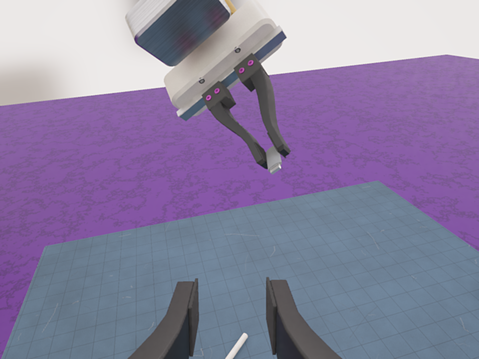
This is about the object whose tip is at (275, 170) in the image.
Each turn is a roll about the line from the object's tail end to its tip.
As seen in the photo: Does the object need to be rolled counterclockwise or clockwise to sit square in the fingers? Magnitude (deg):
0°
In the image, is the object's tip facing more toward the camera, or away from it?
toward
